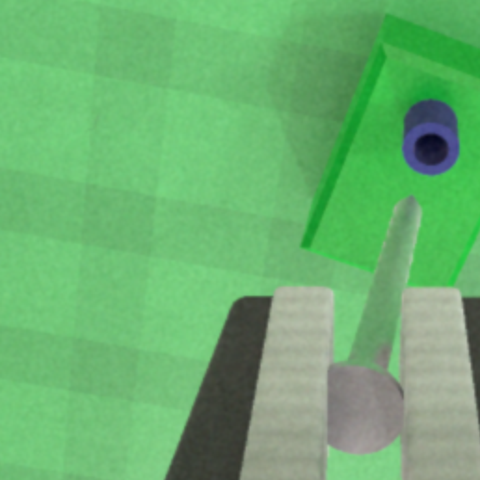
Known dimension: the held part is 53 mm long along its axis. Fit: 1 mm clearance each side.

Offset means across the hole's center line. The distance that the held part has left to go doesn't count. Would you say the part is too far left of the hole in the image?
Yes
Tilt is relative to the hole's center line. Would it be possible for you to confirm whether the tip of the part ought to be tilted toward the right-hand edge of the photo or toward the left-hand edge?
It ought to be tilted toward the left-hand edge.
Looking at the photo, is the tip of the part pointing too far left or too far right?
It's pointing too far right.
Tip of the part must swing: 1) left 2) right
1
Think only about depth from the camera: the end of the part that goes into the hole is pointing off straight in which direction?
Away from the camera
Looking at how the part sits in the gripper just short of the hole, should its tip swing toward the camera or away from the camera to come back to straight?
Its tip should swing 7° toward the camera.
